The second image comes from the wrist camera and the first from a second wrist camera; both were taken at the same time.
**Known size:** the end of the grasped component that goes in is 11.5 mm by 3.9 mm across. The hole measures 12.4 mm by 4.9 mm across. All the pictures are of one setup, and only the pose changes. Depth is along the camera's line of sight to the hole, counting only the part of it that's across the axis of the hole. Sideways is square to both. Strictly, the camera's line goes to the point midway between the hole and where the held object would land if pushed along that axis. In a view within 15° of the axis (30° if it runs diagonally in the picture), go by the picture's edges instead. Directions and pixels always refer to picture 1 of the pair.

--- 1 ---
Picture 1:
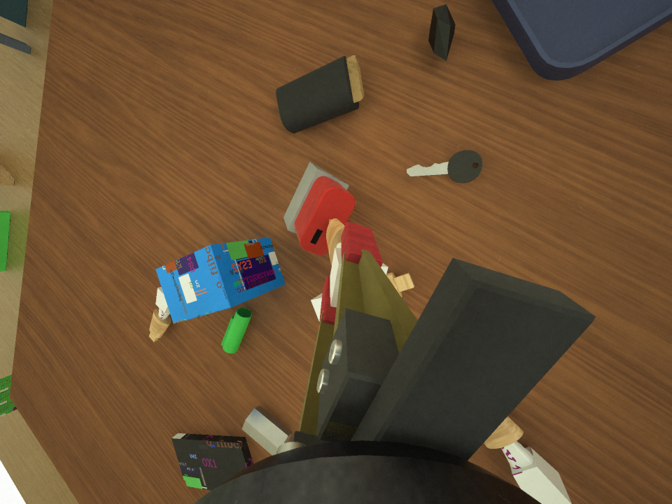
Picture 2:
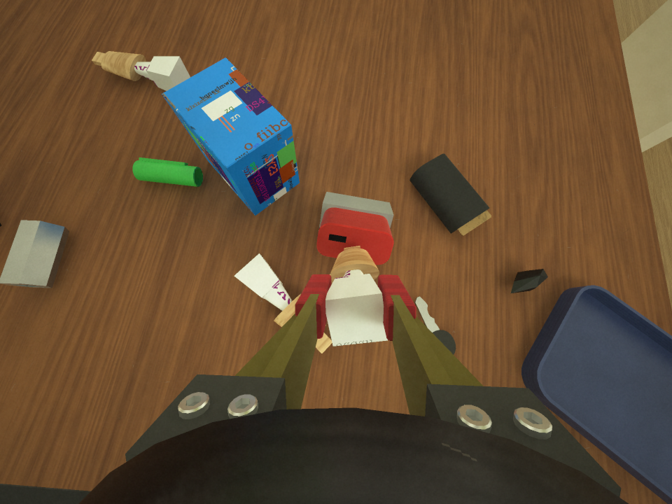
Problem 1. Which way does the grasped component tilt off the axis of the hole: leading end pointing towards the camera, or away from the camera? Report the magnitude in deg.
away, 5°

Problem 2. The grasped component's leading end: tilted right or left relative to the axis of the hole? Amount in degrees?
right, 3°

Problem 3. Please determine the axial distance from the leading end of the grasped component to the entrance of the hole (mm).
0.5 mm

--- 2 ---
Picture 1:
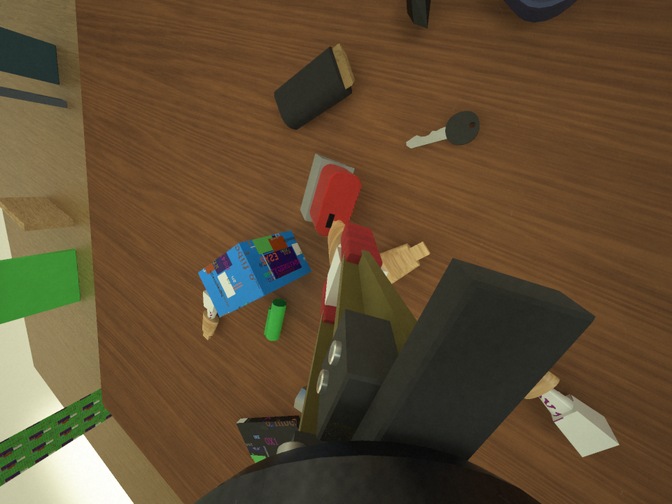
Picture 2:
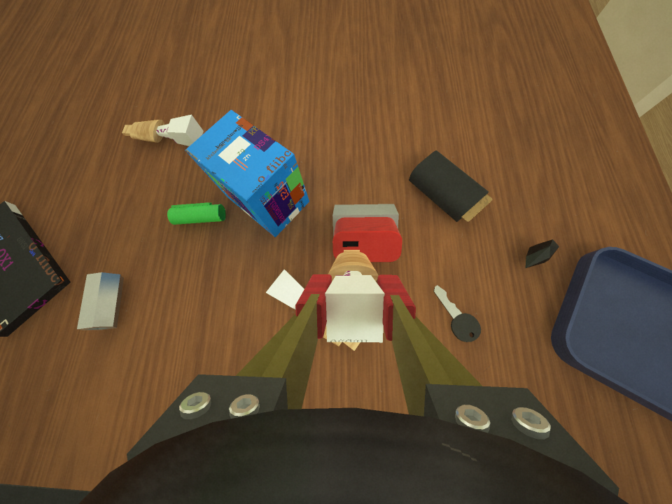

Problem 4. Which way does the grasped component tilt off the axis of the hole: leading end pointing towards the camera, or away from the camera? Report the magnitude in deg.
away, 5°

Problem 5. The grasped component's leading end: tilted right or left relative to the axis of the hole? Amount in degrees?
right, 4°

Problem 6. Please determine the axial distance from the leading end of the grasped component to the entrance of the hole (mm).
18.1 mm

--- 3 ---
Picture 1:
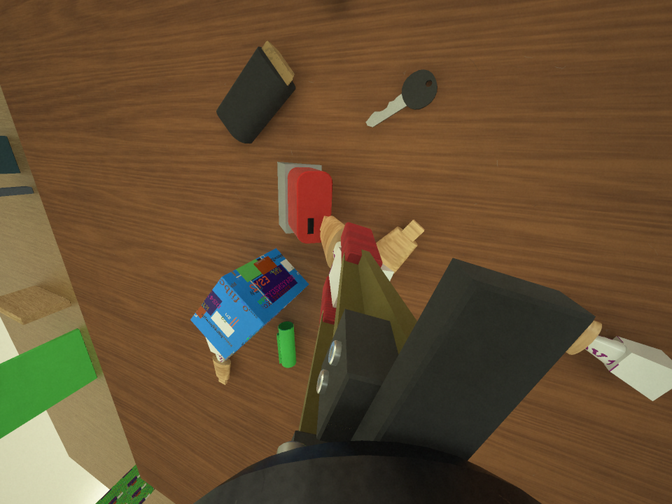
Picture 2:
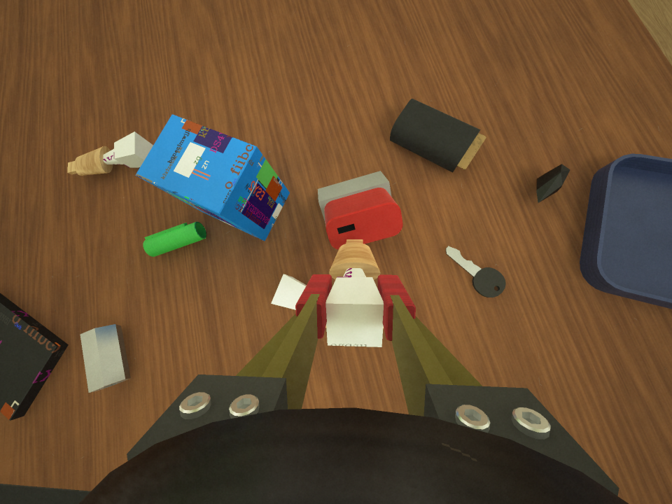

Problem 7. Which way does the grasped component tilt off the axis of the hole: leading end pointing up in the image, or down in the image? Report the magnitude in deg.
up, 6°

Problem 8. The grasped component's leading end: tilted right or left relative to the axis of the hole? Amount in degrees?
right, 5°

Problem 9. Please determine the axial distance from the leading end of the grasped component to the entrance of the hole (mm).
5.0 mm

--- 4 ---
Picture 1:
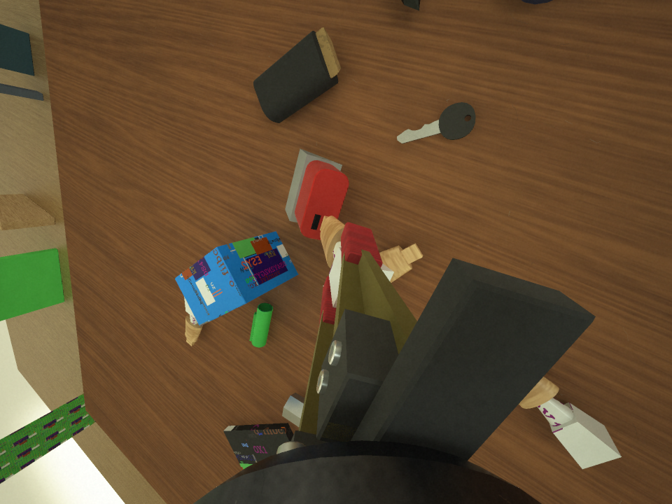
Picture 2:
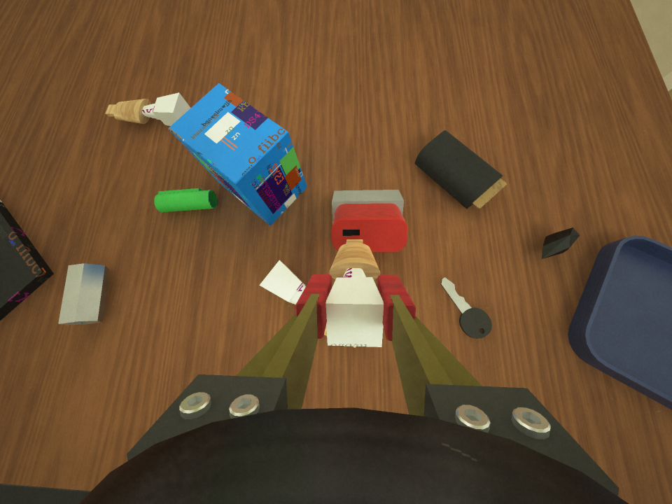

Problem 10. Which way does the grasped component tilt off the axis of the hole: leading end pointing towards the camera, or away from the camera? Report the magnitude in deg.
0°

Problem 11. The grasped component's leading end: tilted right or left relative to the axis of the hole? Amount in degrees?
0°

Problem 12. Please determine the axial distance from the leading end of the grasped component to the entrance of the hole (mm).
5.2 mm

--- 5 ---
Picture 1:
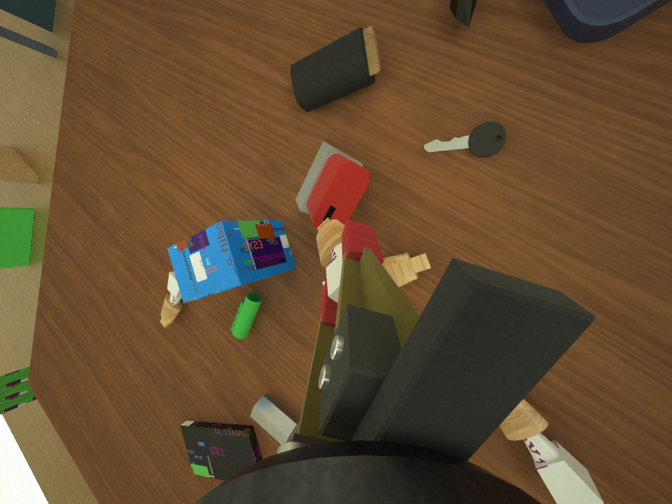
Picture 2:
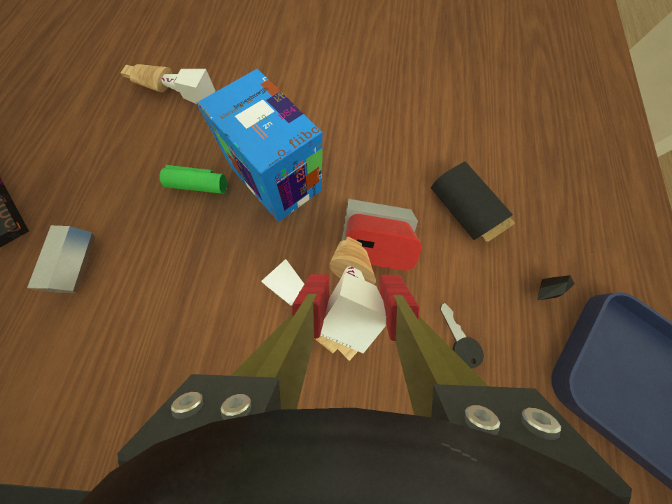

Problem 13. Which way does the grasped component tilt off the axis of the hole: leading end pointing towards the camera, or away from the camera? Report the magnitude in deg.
towards, 1°

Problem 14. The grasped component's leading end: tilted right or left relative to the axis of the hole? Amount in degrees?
left, 2°

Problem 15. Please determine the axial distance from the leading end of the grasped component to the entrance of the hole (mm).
0.3 mm
